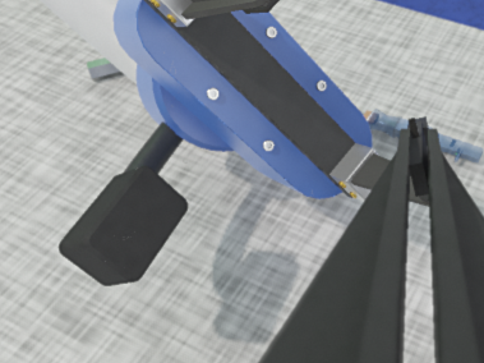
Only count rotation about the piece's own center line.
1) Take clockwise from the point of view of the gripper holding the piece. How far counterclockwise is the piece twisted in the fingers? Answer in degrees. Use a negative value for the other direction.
+12.4
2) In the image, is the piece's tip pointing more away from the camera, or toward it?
away
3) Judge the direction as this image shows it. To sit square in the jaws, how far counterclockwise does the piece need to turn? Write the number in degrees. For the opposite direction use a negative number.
-12.4
